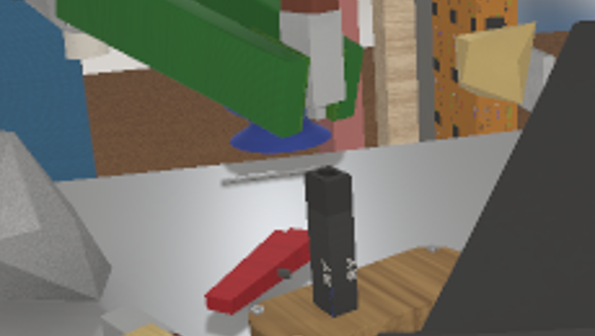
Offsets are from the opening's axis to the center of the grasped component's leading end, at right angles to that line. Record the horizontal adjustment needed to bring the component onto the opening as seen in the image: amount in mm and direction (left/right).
2.2 mm right
